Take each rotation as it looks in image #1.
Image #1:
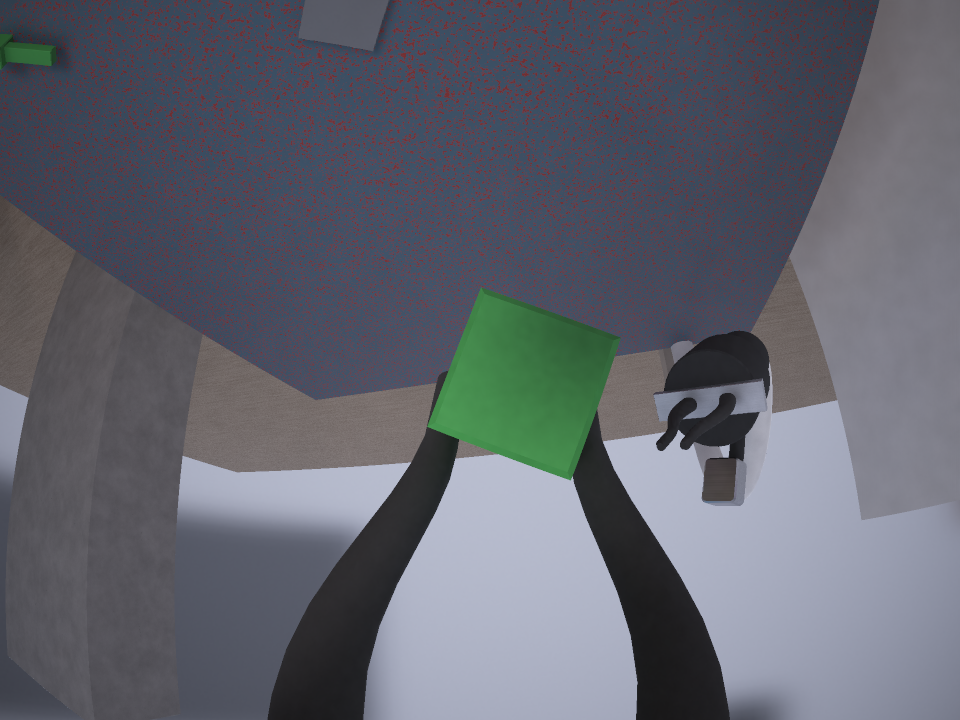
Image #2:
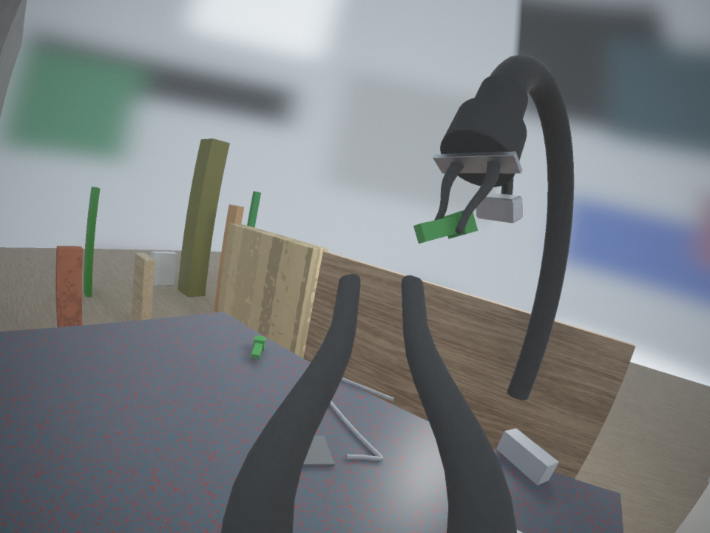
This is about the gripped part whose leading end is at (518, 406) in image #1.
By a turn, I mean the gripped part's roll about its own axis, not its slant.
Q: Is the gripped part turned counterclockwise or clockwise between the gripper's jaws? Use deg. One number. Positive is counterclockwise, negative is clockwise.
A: -19
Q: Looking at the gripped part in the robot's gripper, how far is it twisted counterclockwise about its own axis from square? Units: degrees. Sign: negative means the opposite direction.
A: -19
